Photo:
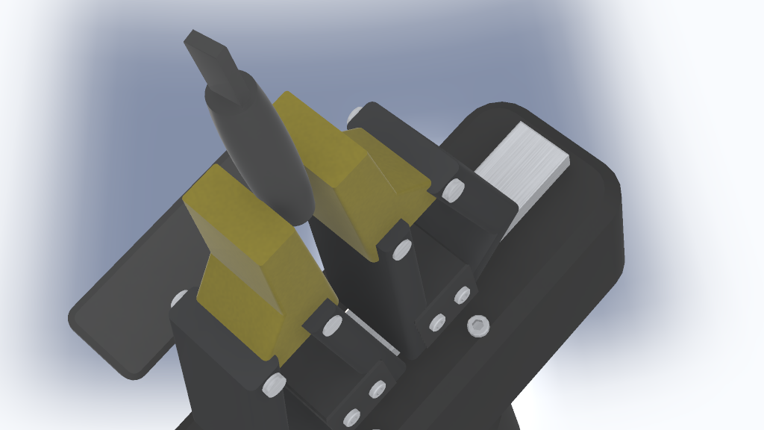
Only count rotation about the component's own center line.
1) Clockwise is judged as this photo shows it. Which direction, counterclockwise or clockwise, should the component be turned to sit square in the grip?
Clockwise
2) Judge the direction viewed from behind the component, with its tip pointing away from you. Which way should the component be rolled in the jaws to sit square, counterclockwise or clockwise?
Counterclockwise
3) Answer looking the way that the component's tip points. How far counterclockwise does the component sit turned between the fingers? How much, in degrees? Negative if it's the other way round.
-9
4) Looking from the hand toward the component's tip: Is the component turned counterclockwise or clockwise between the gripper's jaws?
Clockwise
